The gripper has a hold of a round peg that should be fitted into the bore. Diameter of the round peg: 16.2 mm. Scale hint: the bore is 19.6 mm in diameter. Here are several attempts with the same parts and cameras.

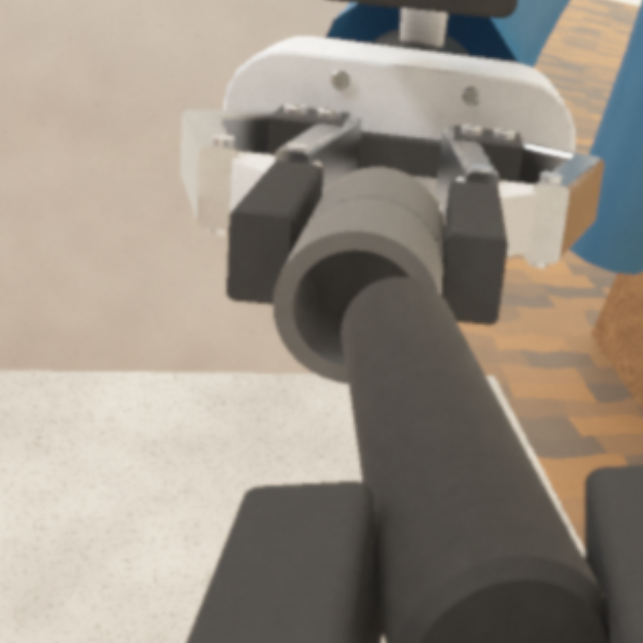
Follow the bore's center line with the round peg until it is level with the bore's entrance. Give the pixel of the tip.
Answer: x=400, y=307

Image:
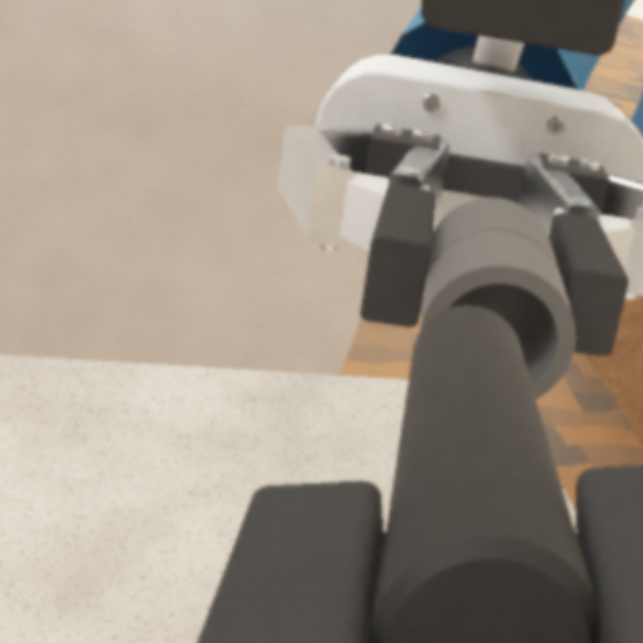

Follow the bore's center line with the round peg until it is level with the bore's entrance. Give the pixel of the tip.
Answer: x=466, y=324

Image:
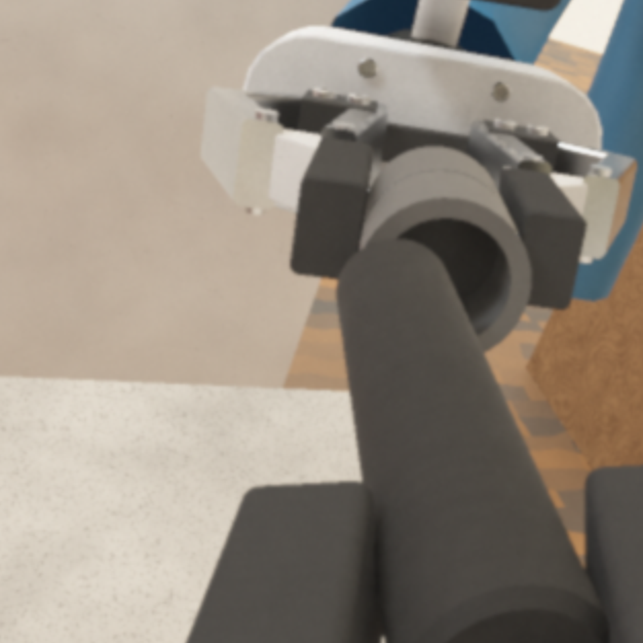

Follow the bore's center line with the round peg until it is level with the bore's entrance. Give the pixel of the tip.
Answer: x=392, y=286

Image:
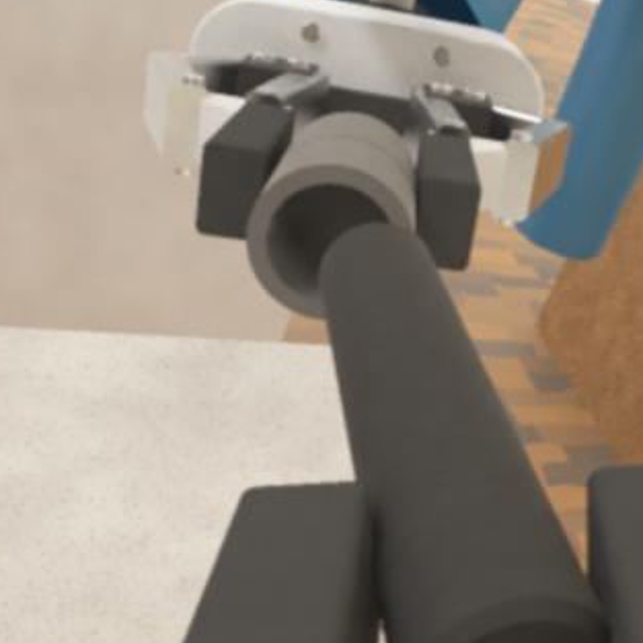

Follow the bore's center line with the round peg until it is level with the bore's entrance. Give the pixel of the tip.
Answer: x=379, y=244

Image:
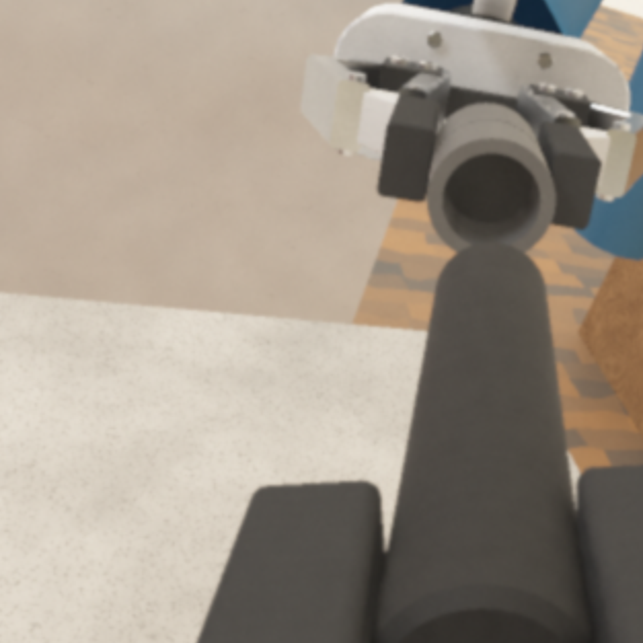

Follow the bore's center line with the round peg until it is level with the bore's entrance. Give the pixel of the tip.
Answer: x=482, y=201

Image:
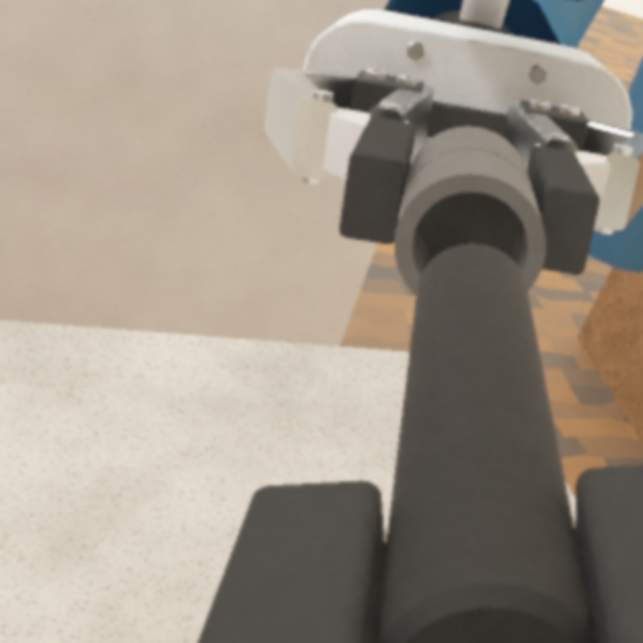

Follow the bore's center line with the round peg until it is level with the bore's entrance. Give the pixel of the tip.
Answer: x=470, y=247

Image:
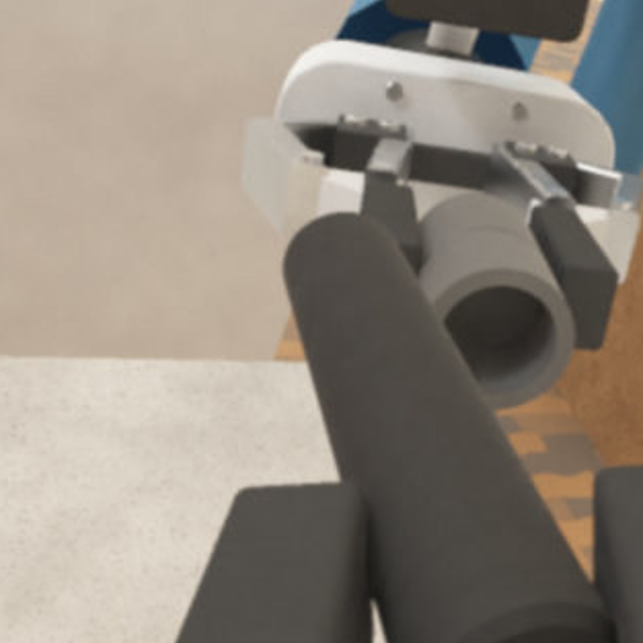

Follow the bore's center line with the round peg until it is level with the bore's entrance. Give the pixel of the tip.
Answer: x=343, y=234

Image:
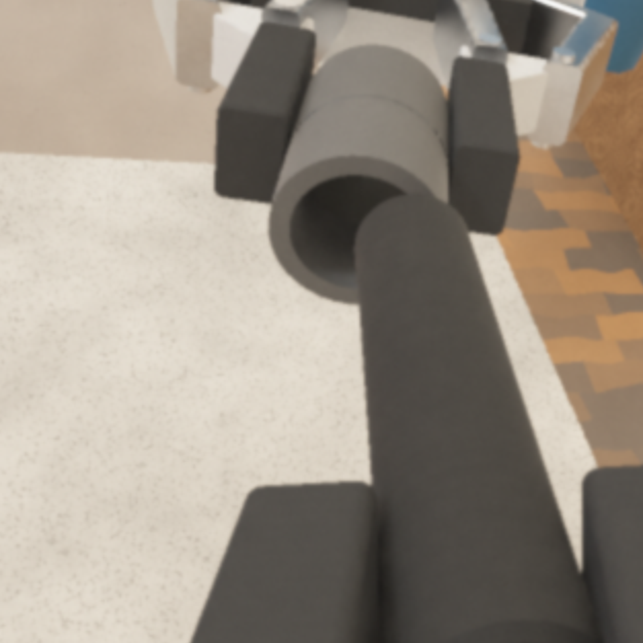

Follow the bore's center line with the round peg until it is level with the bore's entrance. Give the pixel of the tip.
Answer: x=413, y=231
